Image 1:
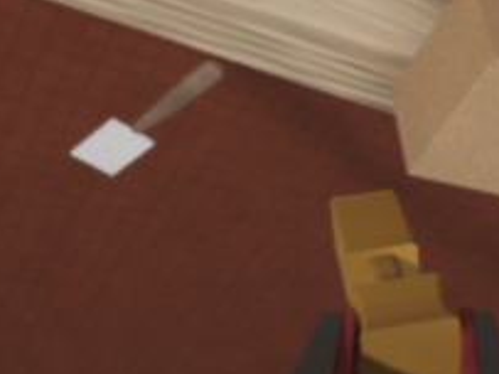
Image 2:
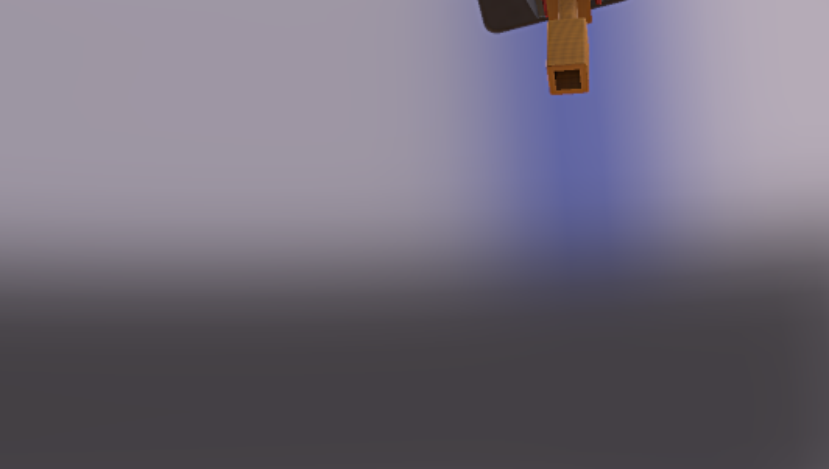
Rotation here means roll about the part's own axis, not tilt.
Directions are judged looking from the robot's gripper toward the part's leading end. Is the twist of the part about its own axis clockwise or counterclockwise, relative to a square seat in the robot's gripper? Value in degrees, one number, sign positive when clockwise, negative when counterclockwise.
-4
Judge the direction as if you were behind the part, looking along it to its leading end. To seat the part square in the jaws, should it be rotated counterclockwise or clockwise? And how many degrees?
clockwise, 4 deg
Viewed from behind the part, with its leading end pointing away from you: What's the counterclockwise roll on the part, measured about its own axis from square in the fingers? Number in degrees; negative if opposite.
4
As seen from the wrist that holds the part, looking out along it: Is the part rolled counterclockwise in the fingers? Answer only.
yes
